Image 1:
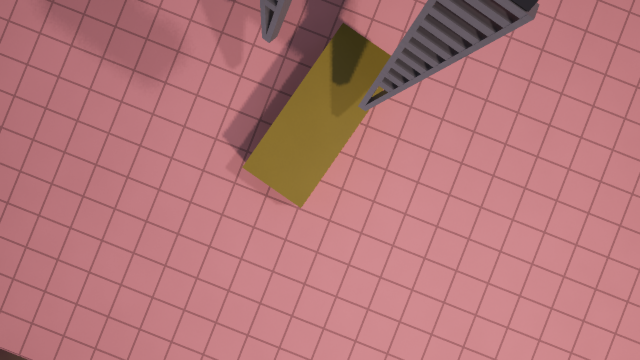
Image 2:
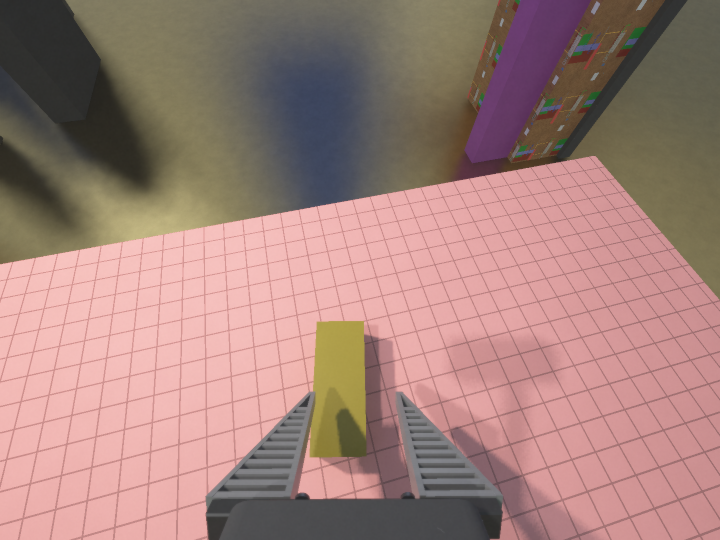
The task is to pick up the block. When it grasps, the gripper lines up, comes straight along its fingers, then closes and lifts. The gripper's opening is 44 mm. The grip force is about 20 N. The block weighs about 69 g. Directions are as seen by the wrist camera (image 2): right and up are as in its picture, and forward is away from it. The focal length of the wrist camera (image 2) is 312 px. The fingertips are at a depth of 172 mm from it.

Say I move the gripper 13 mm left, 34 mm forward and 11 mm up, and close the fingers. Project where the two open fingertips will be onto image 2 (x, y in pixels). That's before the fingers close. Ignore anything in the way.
[303, 358] and [370, 358]

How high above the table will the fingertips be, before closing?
26 mm

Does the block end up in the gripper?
Yes

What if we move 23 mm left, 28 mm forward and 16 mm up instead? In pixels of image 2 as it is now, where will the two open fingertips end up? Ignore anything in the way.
[285, 353] and [354, 353]

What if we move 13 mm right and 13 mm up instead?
[339, 372] and [418, 372]

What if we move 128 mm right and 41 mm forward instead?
[511, 372] and [575, 372]
